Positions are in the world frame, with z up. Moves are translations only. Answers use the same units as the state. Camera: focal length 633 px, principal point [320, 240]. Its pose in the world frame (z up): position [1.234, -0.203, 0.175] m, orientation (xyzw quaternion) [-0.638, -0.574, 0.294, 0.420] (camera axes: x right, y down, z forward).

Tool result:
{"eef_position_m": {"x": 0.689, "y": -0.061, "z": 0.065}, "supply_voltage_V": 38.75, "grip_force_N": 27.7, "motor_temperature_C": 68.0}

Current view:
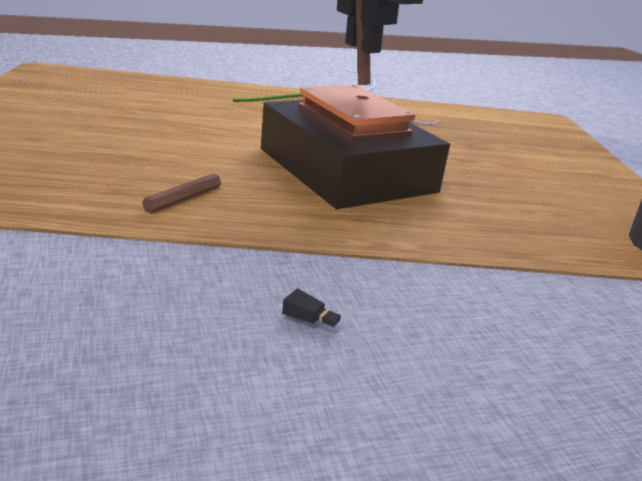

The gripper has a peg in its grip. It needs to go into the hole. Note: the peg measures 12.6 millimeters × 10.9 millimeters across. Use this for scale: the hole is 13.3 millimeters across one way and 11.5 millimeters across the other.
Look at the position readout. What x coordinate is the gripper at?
0.689 m
